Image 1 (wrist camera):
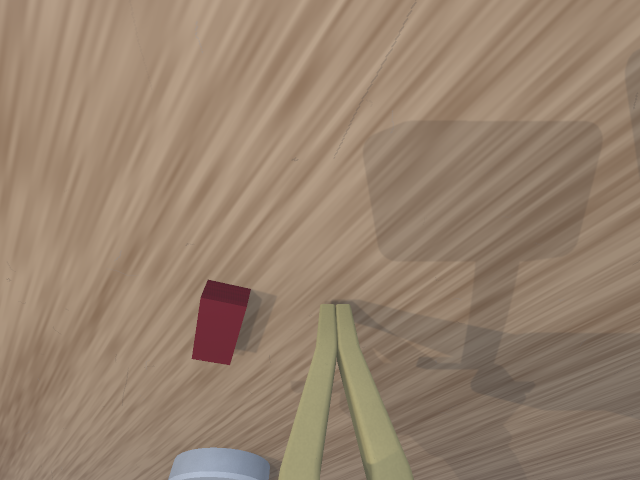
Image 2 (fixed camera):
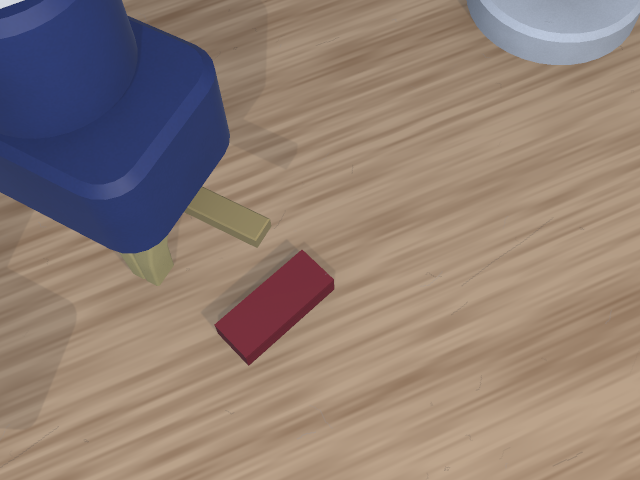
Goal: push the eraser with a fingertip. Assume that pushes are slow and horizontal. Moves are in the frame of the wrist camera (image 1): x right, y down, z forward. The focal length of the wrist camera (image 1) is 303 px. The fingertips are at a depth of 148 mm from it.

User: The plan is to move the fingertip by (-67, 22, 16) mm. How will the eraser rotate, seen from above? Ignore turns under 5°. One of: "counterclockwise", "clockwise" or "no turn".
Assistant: clockwise

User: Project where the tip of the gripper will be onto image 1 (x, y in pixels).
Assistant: (210, 345)

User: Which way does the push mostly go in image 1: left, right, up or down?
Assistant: left
